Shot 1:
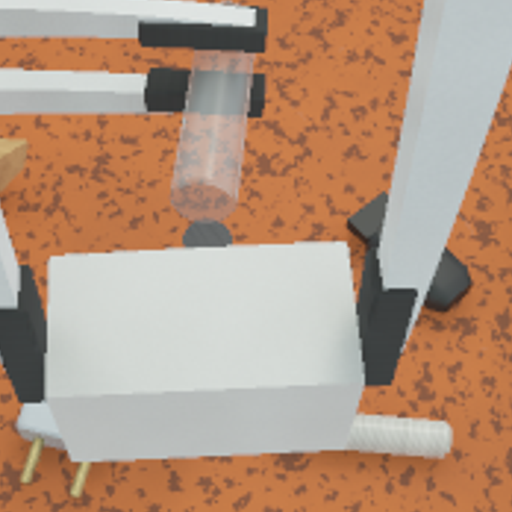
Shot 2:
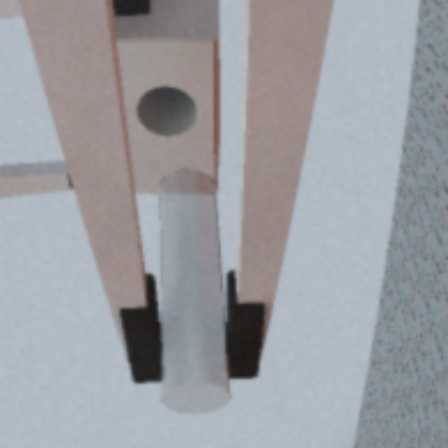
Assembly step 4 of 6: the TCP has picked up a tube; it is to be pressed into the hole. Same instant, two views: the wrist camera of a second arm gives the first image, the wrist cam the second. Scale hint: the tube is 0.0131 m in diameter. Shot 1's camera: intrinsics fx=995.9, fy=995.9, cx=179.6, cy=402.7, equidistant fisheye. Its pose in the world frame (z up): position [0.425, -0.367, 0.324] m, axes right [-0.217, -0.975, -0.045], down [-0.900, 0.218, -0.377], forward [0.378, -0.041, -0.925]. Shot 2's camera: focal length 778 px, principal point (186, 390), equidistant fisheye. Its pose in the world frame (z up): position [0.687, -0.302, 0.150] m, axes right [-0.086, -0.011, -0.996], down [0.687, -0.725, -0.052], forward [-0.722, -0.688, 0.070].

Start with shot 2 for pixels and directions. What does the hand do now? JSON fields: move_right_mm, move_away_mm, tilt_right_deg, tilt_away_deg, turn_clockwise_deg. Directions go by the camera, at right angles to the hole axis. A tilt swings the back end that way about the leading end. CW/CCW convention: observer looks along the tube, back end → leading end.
{"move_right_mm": -6.9, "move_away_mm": -3.8, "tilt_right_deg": -6, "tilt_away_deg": -8, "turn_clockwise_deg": 0}
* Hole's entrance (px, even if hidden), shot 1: (181, 295)
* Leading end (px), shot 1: (203, 203)
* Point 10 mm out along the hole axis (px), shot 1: (179, 247)
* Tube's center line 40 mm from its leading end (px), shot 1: (222, 65)
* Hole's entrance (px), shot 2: (167, 111)
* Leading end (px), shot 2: (187, 185)
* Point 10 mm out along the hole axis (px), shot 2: (163, 134)
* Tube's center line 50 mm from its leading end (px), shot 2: (195, 379)
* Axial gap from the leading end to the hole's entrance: 24 mm
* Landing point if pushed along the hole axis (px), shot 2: (192, 127)
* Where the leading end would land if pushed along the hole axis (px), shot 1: (208, 311)
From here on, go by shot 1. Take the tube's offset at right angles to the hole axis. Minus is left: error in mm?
5 mm
